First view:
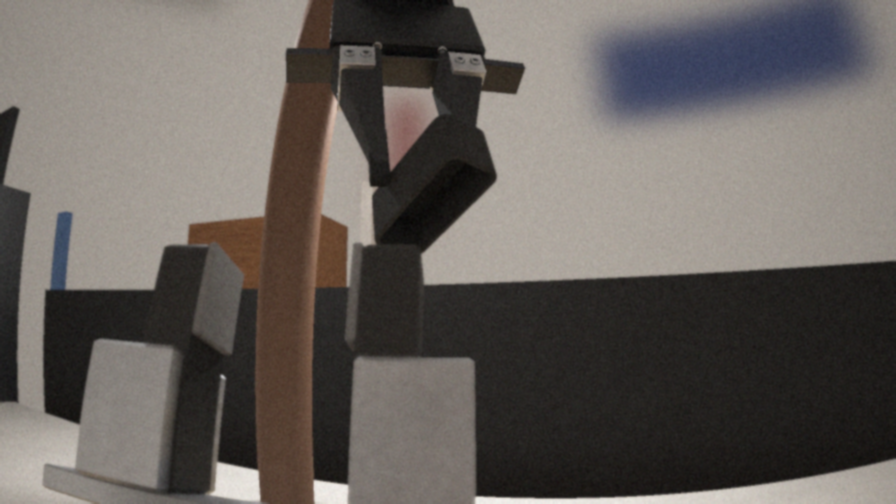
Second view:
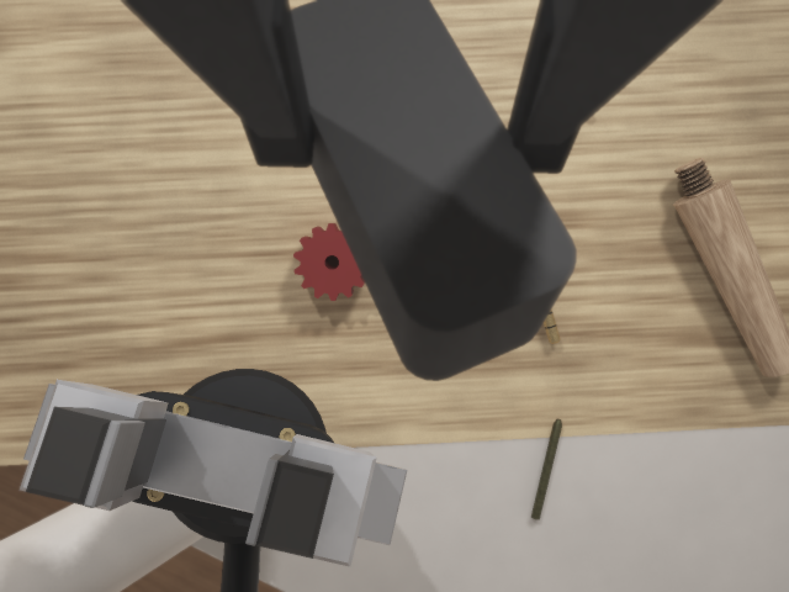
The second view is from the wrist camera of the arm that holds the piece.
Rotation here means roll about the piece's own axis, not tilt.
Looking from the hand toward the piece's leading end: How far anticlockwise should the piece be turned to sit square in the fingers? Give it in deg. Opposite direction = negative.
-25
